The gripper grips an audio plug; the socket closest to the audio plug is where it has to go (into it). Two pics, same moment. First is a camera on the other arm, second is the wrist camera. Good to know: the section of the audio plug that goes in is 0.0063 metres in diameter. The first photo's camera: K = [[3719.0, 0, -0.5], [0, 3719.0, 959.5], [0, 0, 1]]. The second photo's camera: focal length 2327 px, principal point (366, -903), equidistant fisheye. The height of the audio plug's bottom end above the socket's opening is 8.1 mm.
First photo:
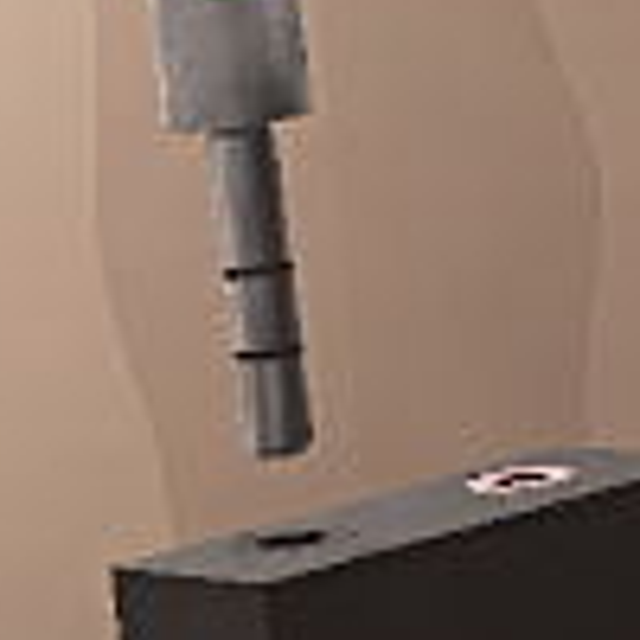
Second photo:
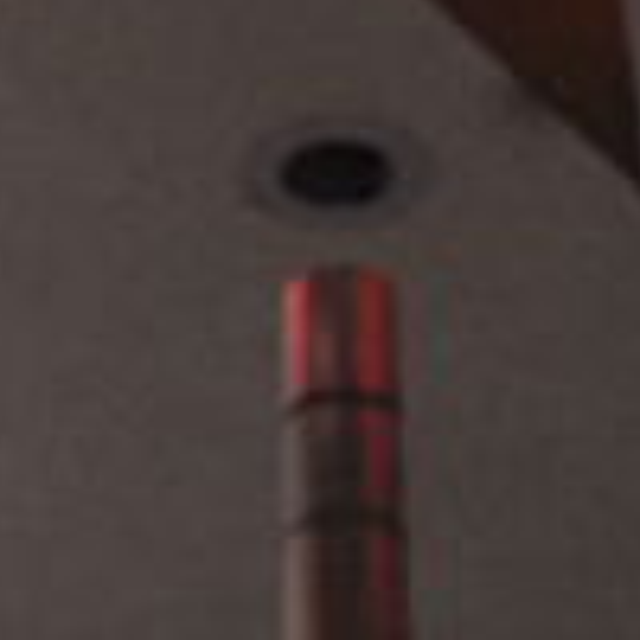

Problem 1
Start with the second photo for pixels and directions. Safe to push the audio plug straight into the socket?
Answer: Yes. It's lined up and straight, so push it straight in.
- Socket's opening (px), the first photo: (291, 541)
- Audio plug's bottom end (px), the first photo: (281, 454)
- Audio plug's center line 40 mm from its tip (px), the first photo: (225, 8)
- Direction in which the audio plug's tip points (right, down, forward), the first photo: [0.15, 0.95, 0.27]
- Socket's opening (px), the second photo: (338, 174)
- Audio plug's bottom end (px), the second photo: (340, 285)
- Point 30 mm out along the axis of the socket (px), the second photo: (347, 622)
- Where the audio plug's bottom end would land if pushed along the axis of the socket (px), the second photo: (338, 174)
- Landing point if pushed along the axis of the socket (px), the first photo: (291, 541)
